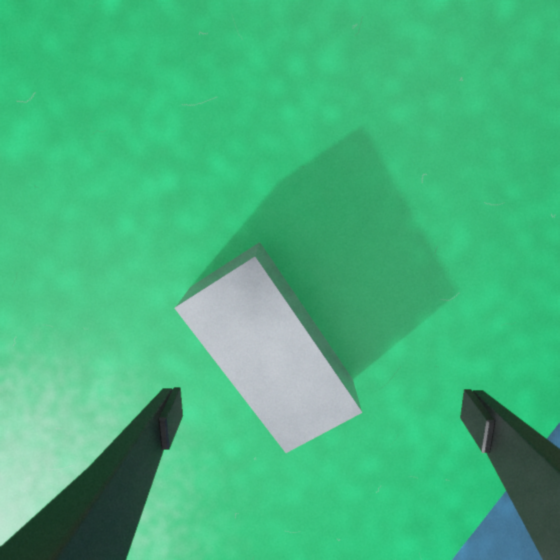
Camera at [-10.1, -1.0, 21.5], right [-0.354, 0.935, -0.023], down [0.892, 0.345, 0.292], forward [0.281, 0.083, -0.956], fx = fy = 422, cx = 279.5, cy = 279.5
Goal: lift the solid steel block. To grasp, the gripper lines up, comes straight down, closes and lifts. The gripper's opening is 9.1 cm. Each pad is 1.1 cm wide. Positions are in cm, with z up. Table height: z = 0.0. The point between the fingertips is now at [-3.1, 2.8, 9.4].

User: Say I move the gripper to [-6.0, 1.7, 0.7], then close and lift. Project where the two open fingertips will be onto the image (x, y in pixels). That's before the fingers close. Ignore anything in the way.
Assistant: [221, 250] and [402, 249]

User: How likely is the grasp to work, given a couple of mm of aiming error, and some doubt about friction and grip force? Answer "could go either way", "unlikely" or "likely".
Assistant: unlikely

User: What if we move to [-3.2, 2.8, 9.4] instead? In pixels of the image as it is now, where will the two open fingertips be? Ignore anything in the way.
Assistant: [183, 398] and [462, 400]

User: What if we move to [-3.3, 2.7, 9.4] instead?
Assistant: [182, 396] and [462, 398]

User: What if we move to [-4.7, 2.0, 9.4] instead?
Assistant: [174, 351] and [464, 352]

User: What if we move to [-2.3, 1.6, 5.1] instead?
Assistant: [174, 350] and [387, 351]
